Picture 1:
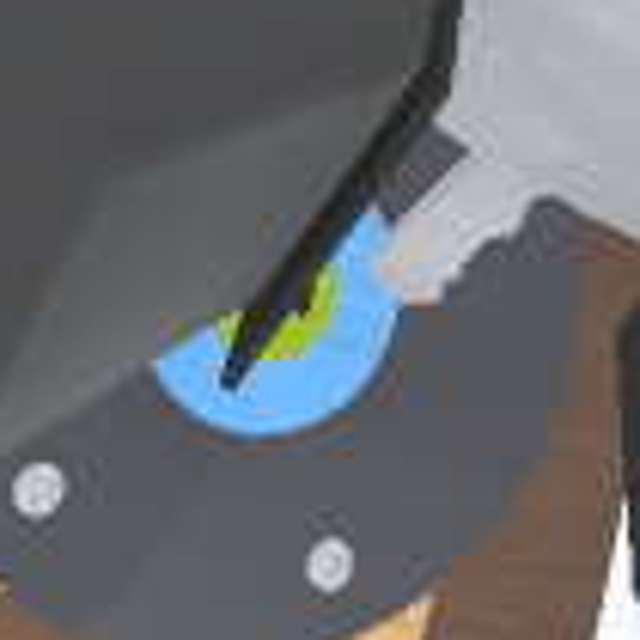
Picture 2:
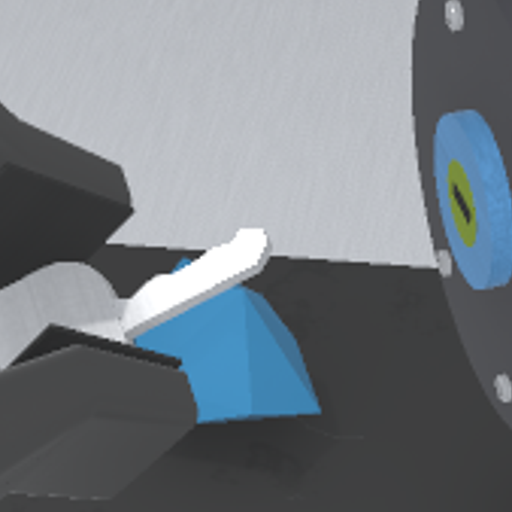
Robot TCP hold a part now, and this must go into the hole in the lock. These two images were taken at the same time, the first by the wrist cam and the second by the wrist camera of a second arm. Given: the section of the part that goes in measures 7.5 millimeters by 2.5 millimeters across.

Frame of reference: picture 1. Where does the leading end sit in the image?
(398,284)

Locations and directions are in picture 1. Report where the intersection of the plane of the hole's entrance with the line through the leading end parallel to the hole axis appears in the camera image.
(314,278)

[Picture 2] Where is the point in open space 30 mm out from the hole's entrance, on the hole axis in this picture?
(272,243)

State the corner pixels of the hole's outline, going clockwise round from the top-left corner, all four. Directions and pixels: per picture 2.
(453,178), (471,213), (470,228), (453,194)

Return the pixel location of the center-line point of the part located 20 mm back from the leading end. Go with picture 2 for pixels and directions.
(153,299)

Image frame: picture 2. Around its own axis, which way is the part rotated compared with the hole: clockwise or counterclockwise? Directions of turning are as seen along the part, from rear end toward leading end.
clockwise

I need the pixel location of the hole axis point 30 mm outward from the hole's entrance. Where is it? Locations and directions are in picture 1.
(352,301)

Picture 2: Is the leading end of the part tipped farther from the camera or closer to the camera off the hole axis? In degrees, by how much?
15 deg closer

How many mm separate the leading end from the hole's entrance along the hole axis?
30.0 mm

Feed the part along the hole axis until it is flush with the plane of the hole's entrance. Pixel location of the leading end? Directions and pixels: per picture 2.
(454,200)

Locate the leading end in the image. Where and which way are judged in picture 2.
(267,239)

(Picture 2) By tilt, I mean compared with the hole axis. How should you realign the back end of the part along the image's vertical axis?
Tilt it up

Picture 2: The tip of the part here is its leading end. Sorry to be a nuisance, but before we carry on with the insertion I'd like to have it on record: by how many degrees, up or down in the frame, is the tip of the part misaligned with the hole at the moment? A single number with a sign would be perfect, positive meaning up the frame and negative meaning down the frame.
+15°

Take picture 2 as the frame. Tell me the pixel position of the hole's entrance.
(461,203)

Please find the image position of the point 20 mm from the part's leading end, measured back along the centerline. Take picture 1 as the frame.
(501,192)

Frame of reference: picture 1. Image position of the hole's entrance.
(275,291)

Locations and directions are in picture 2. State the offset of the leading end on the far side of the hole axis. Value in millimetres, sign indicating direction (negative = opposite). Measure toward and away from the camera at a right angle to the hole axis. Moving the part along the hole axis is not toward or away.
4.2
